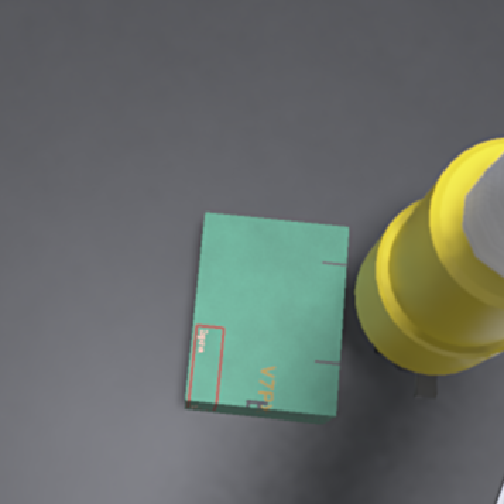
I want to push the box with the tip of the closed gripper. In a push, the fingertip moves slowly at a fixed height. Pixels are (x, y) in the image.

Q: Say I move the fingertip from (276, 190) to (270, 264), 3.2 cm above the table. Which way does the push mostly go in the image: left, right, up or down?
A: down

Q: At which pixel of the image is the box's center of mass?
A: (264, 320)

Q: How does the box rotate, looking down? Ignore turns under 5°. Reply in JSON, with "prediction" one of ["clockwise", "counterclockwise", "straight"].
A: {"prediction": "straight"}
